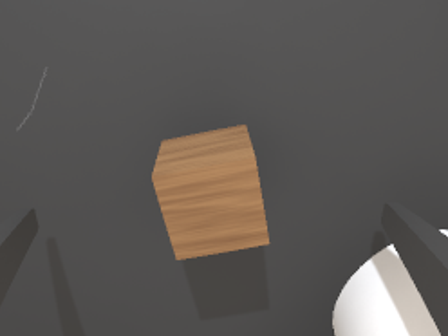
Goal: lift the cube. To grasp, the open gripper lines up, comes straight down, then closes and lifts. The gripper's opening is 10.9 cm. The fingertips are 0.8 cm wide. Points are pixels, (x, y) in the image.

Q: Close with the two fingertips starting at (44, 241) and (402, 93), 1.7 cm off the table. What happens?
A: It's held firmly, and lifts cleanly.
